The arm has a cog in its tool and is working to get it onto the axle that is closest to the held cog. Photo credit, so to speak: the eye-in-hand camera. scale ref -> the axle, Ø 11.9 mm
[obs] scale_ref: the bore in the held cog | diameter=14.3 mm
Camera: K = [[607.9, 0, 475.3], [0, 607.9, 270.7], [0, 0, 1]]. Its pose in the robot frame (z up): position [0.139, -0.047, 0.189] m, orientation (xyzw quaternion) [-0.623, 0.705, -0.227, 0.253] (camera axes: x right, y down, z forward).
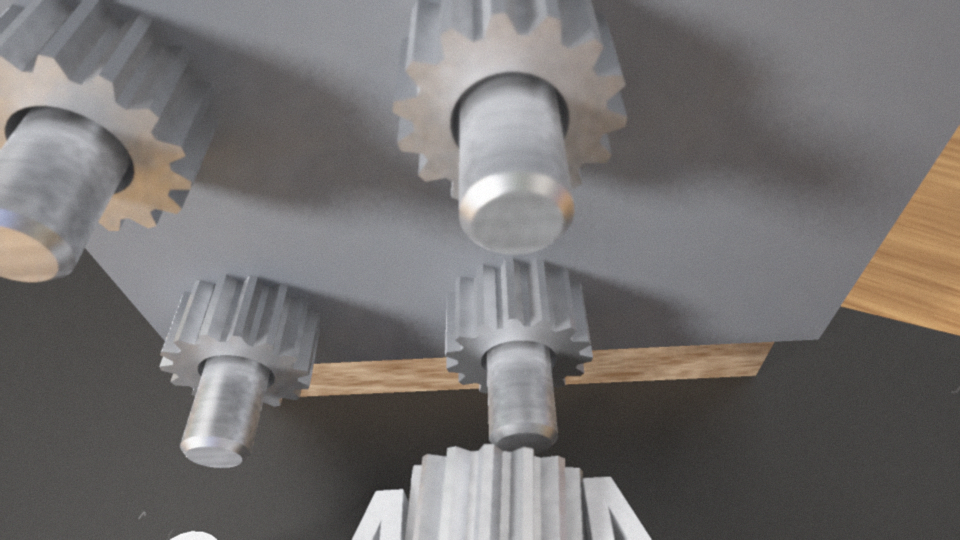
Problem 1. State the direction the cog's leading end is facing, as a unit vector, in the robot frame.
[0.99, -0.16, 0.03]
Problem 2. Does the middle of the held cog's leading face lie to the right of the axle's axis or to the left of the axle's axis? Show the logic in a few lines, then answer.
Leading end at (498, 477), axle at (524, 444)
Gap along the axis ≈ 6.3 mm
Pushed straight on, it lands at (496, 441)
Its miss has a component of 26.9 px to the left
Scale that way ≈ 5.87 px/mm
Offset = 26.9 / 5.87 = 4.6 mm
Answer: Left
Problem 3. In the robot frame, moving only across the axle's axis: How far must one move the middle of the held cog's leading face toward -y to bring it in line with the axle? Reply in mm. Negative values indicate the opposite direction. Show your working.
Move to the right ≈ 4.6 mm, along [-0.09, -1.00, -0.01]
Move away from the viewer ≈ 1.9 mm, along [0.00, 0.01, -1.00]
y: 4.6 × -1.0 + 1.9 × 0.01 = -4.6 mm
Answer: 4.6
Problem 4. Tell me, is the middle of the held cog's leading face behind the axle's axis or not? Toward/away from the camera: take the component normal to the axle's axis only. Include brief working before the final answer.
Leading end at (498, 477), axle at (524, 444)
Gap along the axis ≈ 6.3 mm
Pushed straight on, it lands at (496, 441)
Its miss has a component of 4.6 px toward the viewer
Scale that way ≈ 2.45 px/mm
Offset = 4.6 / 2.45 = 1.9 mm
Answer: No
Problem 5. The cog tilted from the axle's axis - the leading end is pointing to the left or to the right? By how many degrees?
Right, 4 degrees
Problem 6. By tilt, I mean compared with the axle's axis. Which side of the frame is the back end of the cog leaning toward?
Left
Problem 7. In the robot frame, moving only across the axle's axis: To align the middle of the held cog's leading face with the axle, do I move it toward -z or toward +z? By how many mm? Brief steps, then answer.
Move to the right ≈ 4.6 mm, along [-0.09, -1.00, -0.01]
Move away from the viewer ≈ 1.9 mm, along [0.00, 0.01, -1.00]
z: 4.6 × -0.01 + 1.9 × -1.0 = -1.9 mm
Answer: -z, 1.9 mm
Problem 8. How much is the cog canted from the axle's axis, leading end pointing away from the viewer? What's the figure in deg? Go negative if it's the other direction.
-2
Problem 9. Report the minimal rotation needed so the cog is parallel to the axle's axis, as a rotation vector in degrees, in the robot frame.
[0, 2, 4]
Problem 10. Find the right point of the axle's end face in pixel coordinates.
(551, 443)
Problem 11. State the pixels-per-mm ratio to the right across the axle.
5.8
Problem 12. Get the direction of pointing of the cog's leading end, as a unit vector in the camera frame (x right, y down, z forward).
[0.06, -0.79, 0.61]
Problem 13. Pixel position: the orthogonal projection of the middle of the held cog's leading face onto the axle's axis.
(526, 481)
